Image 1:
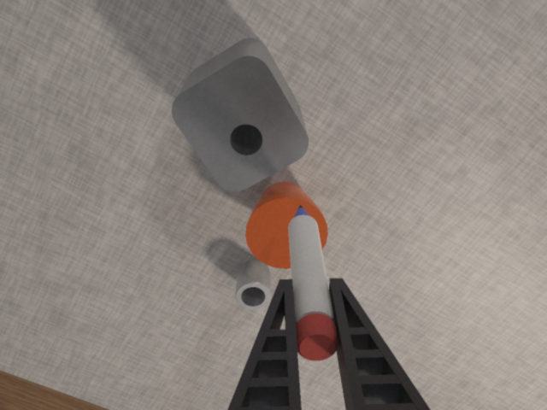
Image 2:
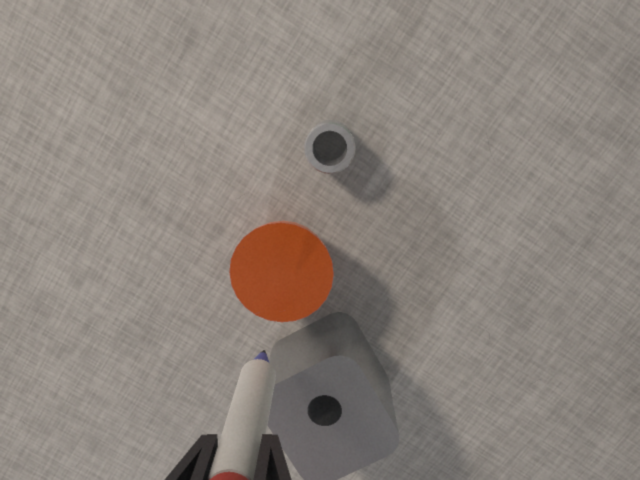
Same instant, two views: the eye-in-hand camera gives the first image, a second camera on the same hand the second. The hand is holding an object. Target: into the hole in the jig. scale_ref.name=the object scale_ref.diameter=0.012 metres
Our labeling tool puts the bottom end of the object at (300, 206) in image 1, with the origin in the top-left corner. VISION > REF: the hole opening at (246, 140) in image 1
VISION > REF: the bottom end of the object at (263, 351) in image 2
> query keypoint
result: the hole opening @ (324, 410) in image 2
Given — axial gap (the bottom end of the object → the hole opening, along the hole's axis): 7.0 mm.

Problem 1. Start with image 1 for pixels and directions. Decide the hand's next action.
Shift the object 21.3 mm left and 29.6 mm toward the camera. Then guide it straight in.
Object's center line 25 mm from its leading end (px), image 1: (303, 235)
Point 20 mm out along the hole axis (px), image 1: (245, 157)
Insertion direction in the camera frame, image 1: [-0.03, -0.47, 0.88]
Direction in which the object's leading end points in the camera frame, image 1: [-0.01, -0.47, 0.88]
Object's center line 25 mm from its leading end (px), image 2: (256, 383)
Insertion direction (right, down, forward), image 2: [0.02, -0.26, 0.97]
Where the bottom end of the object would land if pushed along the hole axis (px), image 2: (266, 343)
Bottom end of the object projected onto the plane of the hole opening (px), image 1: (299, 199)
